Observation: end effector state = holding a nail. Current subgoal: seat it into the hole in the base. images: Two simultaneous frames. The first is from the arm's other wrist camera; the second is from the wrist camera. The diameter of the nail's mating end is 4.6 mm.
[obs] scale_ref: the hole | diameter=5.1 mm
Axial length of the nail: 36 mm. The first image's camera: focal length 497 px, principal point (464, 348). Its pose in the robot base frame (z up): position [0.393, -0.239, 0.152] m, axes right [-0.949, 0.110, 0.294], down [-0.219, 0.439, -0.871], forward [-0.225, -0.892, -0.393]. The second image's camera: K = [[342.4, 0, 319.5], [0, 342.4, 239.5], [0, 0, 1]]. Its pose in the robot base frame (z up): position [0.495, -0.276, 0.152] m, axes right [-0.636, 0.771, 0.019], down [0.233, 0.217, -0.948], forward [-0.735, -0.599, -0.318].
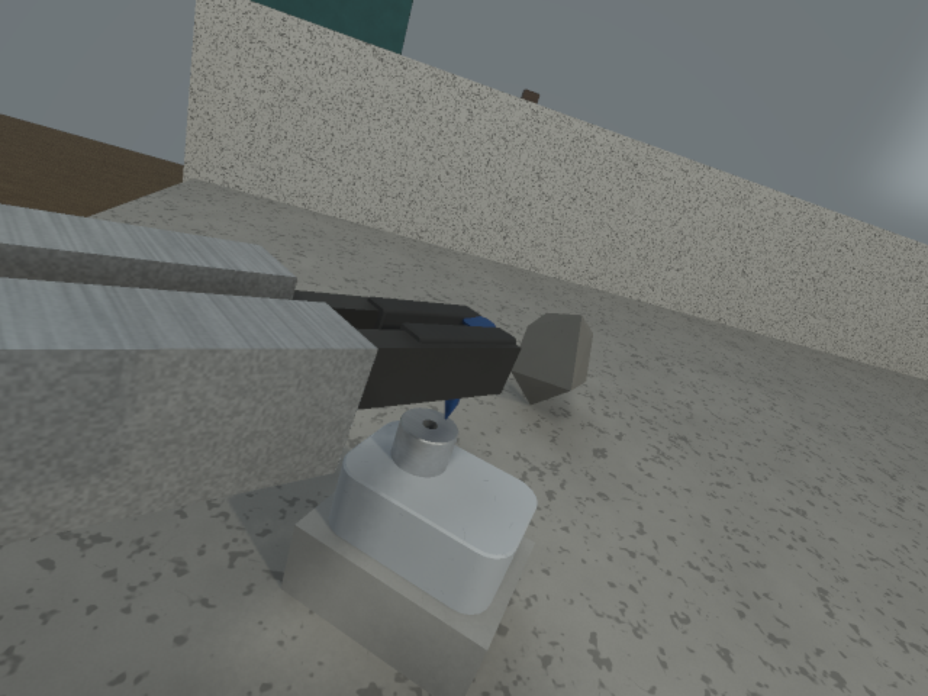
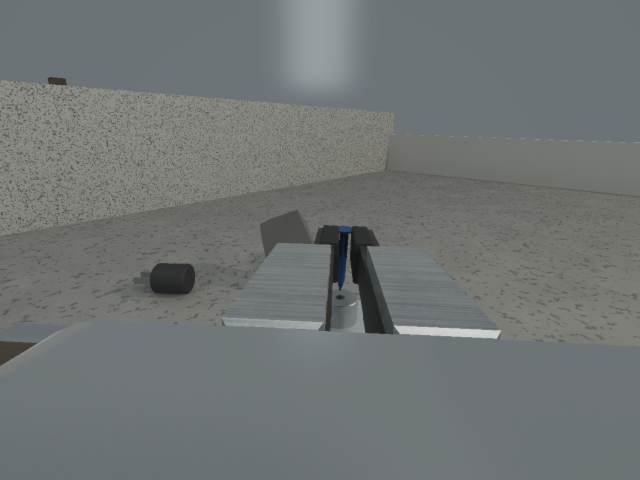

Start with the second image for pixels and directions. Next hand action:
Move the nail 6.5 mm toward the viewer. Then guide it straight in.
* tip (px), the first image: (445, 418)
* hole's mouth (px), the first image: (430, 424)
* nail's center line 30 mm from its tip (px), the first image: (473, 338)
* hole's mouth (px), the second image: (340, 297)
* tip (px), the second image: (340, 290)
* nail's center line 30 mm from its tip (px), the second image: (343, 239)
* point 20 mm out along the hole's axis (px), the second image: (341, 262)
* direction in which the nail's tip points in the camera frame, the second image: [-0.05, 0.94, 0.35]
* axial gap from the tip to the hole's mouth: 0.6 mm
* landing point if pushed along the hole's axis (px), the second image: (339, 291)
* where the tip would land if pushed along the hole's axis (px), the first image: (445, 420)
